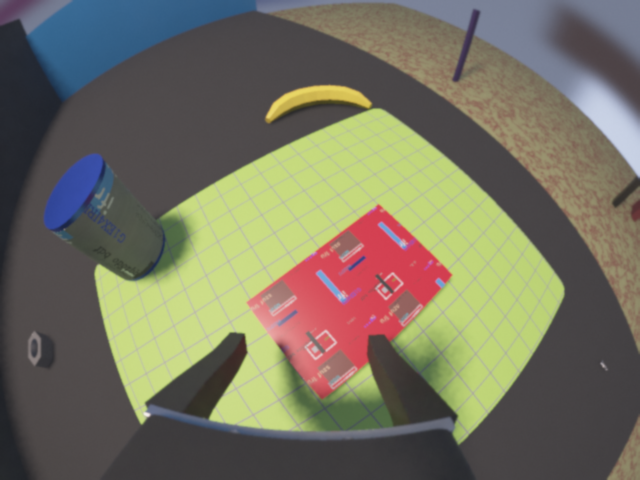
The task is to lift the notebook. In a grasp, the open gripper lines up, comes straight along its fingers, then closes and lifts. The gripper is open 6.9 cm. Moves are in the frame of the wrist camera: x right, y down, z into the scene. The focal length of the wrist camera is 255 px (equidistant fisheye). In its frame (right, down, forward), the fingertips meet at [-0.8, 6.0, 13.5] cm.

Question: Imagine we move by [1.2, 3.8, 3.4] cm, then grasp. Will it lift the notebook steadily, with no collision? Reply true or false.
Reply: false
